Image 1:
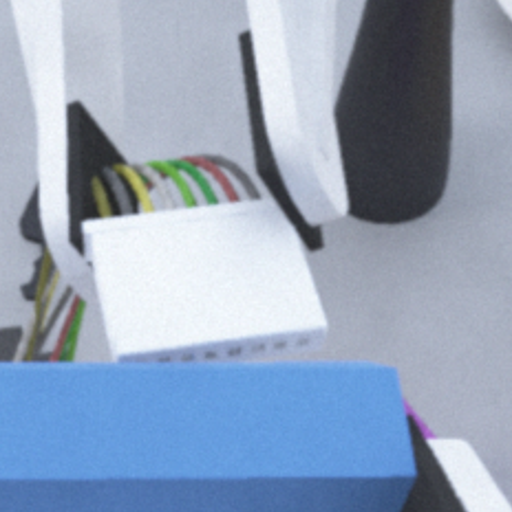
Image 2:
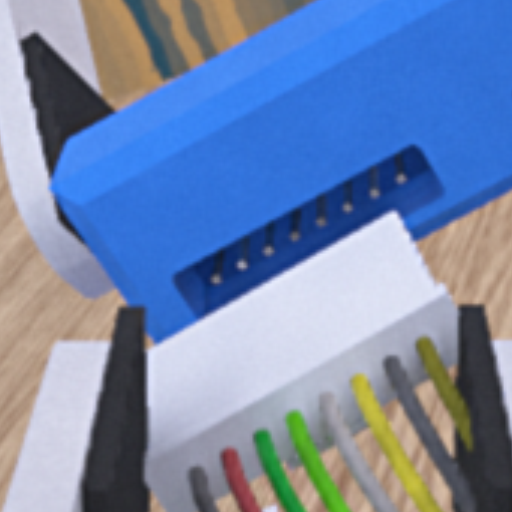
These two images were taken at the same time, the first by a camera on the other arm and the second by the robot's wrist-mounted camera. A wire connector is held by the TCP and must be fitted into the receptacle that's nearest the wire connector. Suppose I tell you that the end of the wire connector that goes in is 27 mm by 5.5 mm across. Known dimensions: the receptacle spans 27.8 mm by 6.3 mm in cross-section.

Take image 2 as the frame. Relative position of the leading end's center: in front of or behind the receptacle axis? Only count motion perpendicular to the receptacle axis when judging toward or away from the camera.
Behind
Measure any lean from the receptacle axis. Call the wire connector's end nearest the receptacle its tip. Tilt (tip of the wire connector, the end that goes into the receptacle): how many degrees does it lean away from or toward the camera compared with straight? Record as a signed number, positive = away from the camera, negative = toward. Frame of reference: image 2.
3°
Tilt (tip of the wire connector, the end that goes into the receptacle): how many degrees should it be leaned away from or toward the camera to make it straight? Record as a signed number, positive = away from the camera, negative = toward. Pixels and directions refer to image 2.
-3°
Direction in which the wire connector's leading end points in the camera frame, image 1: [0.18, 0.78, -0.60]
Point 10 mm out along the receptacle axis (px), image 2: [306, 278]
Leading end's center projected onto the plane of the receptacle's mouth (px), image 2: [283, 258]
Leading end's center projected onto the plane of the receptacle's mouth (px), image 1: [229, 427]
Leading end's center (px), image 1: [222, 353]
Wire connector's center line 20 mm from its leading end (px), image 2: [307, 398]
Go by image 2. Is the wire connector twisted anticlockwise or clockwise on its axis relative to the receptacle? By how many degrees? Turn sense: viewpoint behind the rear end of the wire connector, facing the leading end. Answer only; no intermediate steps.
Clockwise, 2 deg
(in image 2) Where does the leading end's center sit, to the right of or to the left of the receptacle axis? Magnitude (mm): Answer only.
Left, 2.3 mm
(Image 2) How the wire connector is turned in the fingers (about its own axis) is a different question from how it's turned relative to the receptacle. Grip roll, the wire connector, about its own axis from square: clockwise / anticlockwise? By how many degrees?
Anticlockwise, 29 deg
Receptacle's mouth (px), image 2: [307, 235]
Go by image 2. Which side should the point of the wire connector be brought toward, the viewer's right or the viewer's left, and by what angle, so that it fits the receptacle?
The viewer's right, 8°
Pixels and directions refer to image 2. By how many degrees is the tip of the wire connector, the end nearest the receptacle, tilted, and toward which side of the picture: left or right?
8° to the left
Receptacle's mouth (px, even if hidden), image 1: [203, 424]
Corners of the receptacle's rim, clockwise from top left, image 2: [168, 276], [416, 141], [448, 194], [202, 327]
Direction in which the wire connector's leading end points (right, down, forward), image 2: [-0.17, -0.25, 0.95]
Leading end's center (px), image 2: [280, 305]
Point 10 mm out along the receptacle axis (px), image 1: [198, 355]
